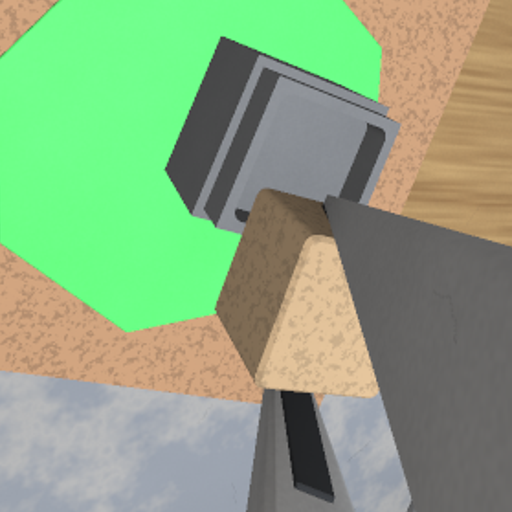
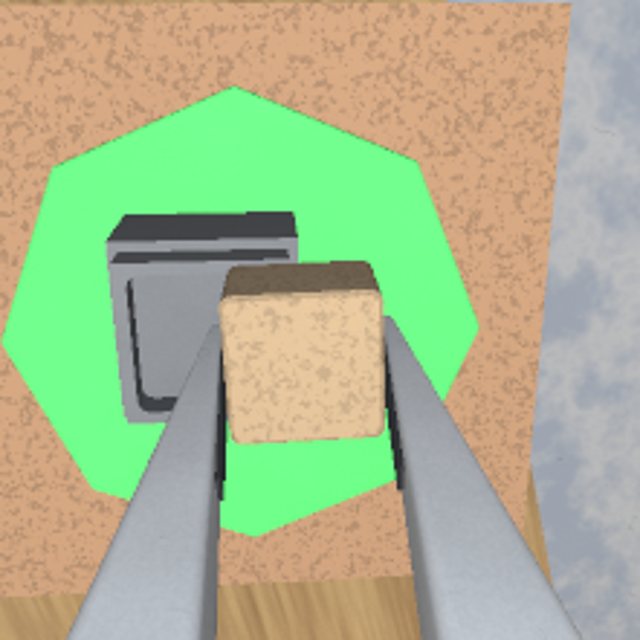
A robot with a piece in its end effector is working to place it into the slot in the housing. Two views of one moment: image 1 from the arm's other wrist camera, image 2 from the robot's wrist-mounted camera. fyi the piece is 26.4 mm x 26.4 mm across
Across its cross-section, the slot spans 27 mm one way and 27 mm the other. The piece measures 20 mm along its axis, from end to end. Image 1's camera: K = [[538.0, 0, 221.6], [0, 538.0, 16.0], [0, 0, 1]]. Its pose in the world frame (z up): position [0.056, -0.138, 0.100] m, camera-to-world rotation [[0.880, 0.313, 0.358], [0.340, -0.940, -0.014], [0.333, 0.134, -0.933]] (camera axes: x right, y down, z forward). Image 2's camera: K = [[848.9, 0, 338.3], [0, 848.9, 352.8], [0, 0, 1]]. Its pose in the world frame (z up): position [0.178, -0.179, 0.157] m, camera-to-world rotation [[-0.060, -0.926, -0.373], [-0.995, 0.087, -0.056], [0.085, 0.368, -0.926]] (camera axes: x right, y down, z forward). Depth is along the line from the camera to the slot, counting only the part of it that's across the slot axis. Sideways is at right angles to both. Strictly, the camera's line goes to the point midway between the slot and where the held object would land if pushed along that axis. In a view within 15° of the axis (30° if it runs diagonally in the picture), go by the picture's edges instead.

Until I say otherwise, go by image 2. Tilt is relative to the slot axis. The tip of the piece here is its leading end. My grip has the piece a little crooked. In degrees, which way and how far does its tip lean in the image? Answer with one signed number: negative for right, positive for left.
-2°
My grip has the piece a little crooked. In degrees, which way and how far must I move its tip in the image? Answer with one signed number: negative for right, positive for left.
2°
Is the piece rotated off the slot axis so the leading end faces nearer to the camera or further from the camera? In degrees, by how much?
1° further
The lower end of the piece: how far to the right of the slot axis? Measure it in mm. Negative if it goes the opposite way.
+17.9
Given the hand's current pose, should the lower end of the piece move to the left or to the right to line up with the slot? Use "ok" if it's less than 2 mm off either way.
Left
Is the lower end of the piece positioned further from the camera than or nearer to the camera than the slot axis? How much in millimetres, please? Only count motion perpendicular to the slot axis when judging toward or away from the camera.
3.4 mm nearer
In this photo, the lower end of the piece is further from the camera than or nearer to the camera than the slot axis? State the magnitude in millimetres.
3.4 mm nearer
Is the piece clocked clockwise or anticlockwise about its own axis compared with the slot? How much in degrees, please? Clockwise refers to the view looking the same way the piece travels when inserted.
2° anticlockwise
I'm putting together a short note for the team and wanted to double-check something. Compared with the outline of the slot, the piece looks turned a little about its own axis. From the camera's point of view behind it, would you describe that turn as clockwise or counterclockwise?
Counterclockwise
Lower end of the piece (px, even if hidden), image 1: x=290, y=259
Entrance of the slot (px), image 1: x=313, y=173
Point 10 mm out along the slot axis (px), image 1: x=340, y=195
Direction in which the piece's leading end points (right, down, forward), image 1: [-0.35, -0.11, 0.93]
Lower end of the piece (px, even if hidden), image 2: x=302, y=330
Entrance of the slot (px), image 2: x=205, y=344
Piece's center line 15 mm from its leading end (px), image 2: x=304, y=359
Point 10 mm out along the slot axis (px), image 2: x=202, y=364
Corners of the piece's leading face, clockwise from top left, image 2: x=230, y=269, x=367, y=262, x=370, y=388, x=240, y=395
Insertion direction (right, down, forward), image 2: [-0.08, -0.37, 0.93]
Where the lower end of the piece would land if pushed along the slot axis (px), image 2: x=302, y=329
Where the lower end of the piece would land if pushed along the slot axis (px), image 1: x=288, y=257
